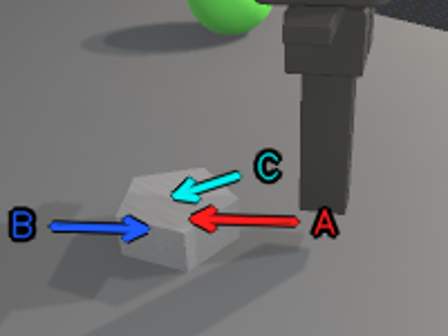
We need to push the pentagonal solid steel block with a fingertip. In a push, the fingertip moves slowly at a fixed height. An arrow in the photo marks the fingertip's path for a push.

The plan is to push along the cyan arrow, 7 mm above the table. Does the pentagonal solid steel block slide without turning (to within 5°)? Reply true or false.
false
